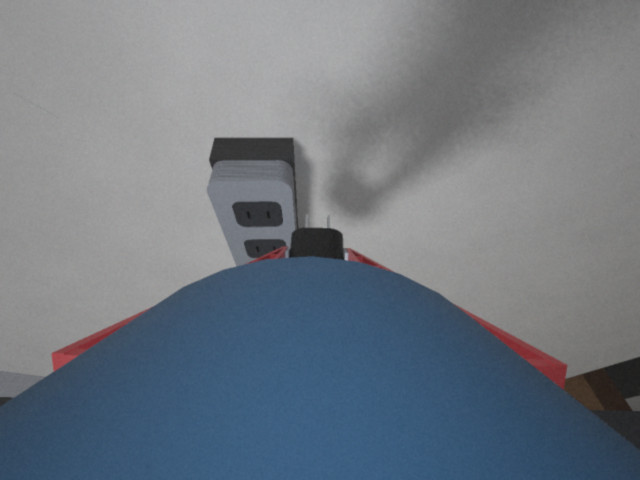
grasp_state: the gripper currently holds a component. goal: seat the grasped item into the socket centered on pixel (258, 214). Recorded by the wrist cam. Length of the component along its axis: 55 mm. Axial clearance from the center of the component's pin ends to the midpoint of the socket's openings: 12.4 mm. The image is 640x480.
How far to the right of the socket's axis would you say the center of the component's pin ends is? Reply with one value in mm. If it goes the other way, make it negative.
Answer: 36.8
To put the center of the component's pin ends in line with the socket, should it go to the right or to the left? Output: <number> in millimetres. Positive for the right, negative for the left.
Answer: -36.8
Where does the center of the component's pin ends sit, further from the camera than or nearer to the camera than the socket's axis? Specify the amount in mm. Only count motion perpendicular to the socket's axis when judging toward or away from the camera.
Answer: Nearer, 14.7 mm
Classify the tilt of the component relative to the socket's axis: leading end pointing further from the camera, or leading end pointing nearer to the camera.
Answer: Nearer
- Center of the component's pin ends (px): [317, 217]
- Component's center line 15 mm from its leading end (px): [317, 238]
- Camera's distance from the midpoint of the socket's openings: 19.2 cm
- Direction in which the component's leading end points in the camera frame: [0.02, -0.86, 0.51]
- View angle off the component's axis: 55°
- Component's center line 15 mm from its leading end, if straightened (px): [318, 237]
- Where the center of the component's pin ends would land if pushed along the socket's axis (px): [317, 202]
